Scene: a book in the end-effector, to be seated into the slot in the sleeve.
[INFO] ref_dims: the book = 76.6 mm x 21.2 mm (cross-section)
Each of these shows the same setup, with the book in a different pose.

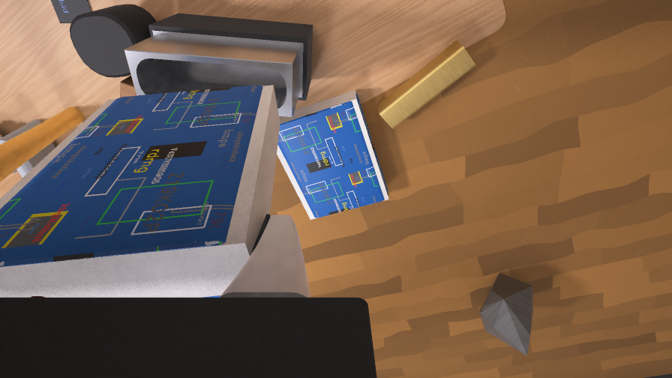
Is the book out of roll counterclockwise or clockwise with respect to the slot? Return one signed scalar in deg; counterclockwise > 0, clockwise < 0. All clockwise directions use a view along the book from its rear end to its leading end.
+8

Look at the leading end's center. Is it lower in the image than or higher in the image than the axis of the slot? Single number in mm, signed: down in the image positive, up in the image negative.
+3.6

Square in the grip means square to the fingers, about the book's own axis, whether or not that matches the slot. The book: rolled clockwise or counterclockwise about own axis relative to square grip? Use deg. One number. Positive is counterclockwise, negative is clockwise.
+4
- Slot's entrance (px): (212, 85)
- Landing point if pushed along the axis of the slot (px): (214, 92)

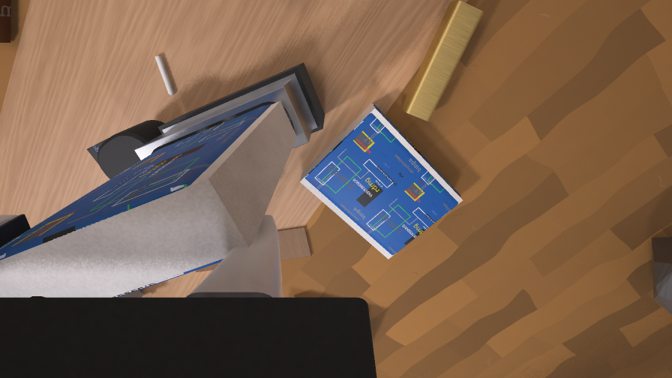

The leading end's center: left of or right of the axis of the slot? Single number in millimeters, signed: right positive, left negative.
+0.4

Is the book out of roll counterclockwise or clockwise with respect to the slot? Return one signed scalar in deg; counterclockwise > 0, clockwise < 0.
0

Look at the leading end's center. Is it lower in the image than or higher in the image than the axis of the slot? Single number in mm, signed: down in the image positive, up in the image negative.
-0.1

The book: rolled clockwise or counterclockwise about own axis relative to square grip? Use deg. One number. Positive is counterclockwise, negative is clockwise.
+22
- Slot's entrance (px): (220, 146)
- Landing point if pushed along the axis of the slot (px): (221, 146)

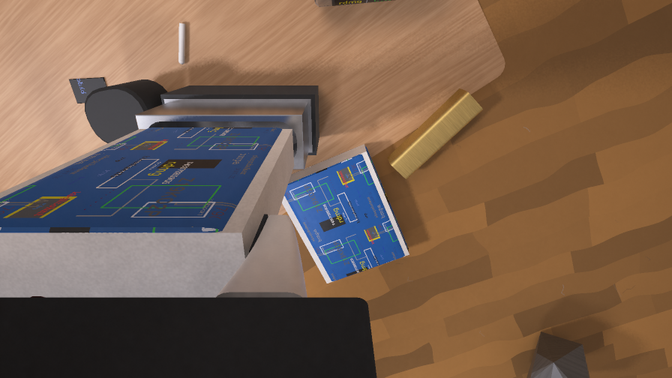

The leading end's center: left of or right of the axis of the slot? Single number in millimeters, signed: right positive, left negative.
0.0

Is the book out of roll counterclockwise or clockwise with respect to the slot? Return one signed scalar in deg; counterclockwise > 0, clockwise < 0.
0

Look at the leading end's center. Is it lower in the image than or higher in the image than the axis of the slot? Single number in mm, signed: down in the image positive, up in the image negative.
0.0

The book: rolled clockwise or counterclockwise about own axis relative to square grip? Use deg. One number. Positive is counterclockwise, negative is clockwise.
0
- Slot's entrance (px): (222, 143)
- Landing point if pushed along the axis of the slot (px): (222, 143)

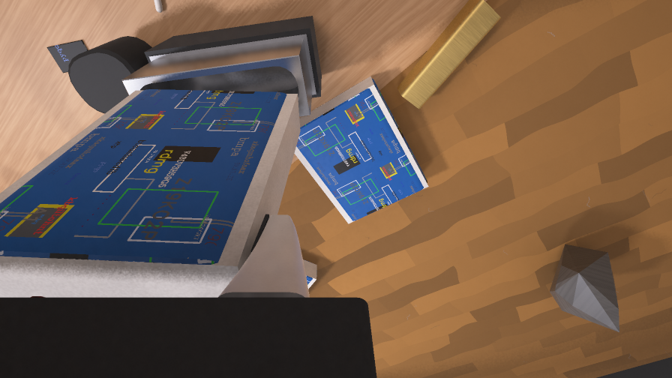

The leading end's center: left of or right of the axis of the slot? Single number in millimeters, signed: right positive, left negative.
+1.4

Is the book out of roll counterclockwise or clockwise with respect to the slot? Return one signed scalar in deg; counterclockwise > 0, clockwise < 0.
-7

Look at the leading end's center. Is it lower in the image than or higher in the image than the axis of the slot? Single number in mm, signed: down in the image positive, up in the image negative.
+3.2

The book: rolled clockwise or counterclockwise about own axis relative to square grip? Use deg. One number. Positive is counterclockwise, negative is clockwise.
0
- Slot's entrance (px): (219, 98)
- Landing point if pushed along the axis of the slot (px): (223, 105)
